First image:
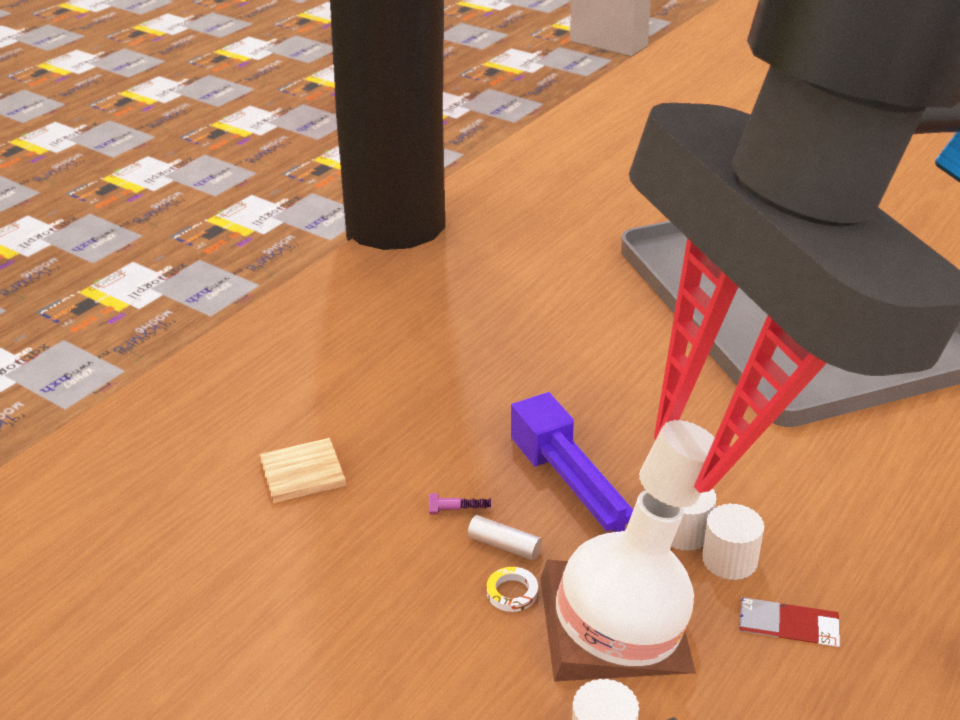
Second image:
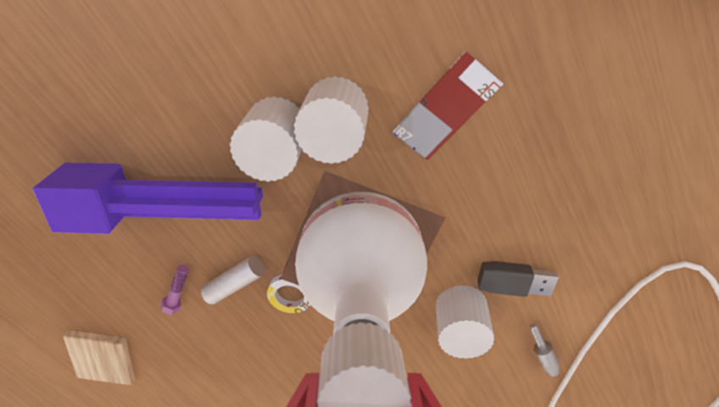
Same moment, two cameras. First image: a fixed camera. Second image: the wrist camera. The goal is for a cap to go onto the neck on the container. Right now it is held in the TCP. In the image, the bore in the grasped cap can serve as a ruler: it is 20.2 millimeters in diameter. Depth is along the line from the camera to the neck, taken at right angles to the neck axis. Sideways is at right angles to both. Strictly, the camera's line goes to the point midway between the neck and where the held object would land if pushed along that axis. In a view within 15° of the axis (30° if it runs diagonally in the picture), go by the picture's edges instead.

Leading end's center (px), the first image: (668,485)
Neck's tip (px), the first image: (661,504)
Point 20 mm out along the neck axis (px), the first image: (675,468)
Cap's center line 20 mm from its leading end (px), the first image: (688,448)
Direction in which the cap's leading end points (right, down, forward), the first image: [-0.31, 0.79, 0.53]
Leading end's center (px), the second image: (362,359)
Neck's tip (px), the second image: (361,338)
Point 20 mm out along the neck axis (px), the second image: (362,379)
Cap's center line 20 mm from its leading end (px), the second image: (363,398)
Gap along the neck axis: 10.7 mm
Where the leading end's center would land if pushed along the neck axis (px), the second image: (361,338)
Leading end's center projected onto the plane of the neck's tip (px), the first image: (661,504)
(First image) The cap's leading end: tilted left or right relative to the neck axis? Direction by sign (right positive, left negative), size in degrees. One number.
-6
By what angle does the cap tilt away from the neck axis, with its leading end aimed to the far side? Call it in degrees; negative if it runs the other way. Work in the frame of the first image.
-5
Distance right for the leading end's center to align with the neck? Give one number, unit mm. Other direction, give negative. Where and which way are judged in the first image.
0.0
